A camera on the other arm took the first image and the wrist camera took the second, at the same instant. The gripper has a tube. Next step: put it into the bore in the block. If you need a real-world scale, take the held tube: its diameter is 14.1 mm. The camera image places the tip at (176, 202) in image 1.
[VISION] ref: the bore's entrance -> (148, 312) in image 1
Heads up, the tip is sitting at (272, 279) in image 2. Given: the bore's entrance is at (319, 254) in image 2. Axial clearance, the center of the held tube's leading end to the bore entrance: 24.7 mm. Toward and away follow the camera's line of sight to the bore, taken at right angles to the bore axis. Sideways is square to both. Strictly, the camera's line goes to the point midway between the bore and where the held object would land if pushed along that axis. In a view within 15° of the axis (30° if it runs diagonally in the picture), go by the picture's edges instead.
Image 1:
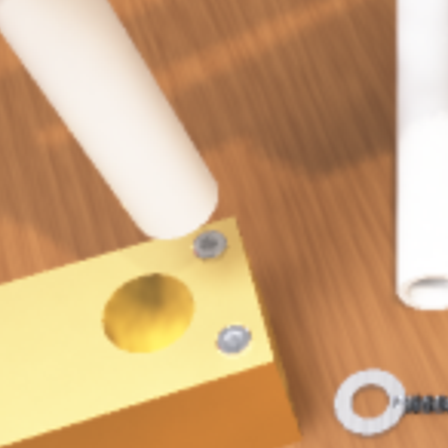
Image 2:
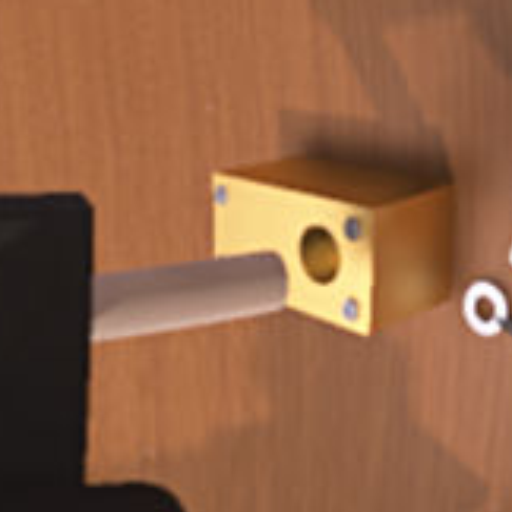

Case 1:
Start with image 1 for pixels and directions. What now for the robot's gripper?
Swing the tube's back end 6.9° to the right and 4.0° toward the viewer, pivoting on its tip. Shift the tube 11 mm to the left. Then guide it straight in.
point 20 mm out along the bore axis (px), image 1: (117, 250)
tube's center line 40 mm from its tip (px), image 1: (69, 38)
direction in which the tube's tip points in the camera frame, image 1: [0.17, 0.59, 0.79]
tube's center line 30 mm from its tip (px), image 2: (153, 299)
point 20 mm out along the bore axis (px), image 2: (258, 273)
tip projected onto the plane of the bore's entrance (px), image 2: (350, 254)
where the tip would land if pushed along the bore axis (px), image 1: (209, 282)
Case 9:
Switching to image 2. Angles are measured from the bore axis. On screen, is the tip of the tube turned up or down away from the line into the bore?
down
